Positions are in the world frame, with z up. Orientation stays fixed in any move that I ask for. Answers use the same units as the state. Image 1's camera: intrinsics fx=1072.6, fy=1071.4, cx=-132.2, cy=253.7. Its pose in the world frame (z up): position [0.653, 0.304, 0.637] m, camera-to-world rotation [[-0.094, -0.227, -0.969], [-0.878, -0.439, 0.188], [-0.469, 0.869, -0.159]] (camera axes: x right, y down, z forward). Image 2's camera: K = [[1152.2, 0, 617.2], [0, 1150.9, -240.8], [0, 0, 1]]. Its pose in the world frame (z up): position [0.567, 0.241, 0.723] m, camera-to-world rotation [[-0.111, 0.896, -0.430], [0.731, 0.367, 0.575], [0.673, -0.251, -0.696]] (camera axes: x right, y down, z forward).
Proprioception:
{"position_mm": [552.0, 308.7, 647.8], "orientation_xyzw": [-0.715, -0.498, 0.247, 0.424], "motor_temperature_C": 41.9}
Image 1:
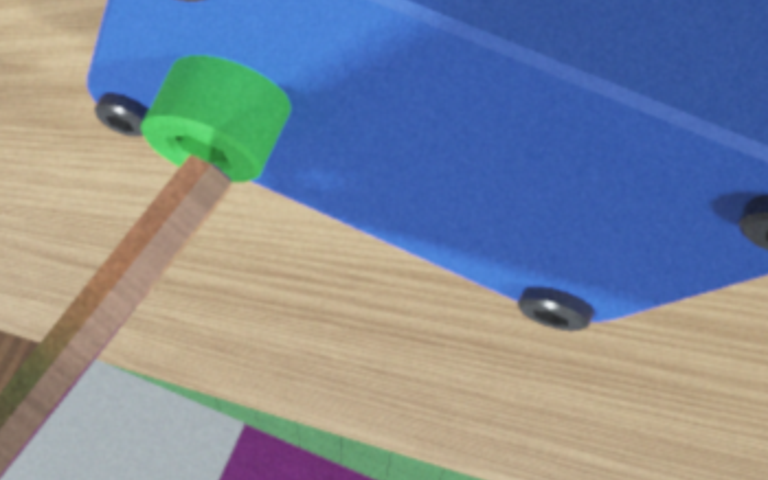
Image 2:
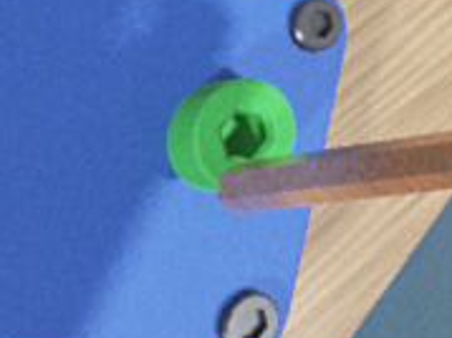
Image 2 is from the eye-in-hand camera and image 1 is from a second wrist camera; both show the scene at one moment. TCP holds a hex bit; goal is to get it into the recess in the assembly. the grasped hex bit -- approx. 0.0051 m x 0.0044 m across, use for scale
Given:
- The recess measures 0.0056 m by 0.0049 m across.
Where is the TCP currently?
[552.0, 308.7, 647.8]

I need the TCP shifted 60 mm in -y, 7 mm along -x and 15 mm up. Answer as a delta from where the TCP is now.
[-7.0, -60.0, 15.0]

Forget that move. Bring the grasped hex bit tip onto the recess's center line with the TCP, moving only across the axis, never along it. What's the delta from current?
[-5.8, 1.5, 0.0]
